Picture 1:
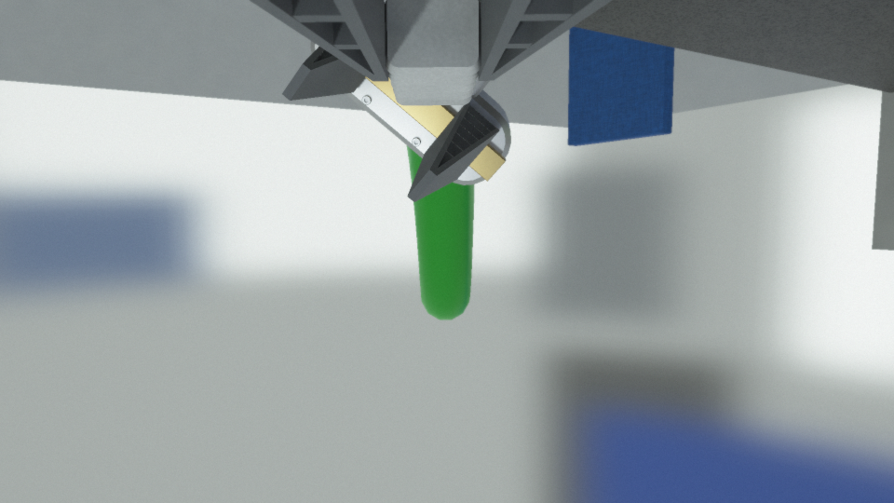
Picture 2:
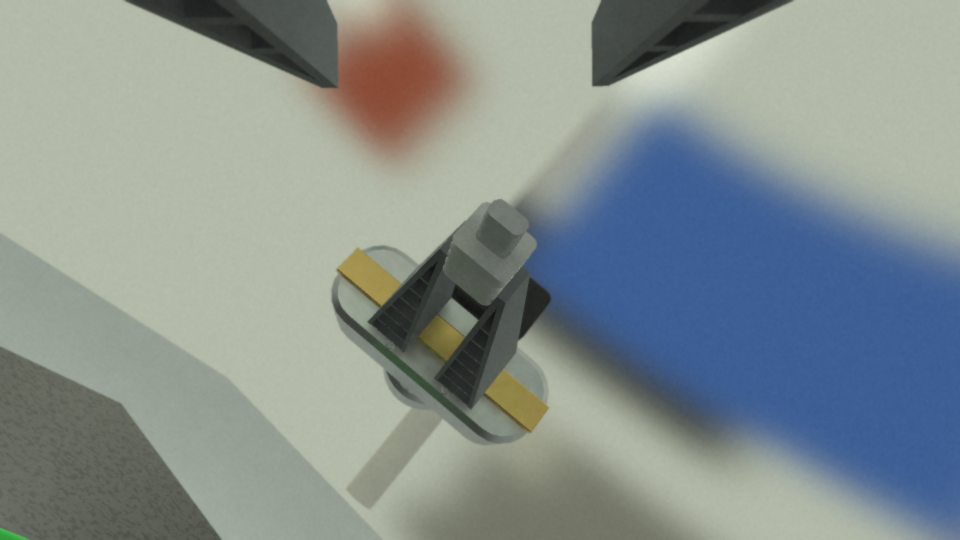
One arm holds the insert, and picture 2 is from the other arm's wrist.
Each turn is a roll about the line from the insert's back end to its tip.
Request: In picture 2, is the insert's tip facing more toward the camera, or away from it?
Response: toward
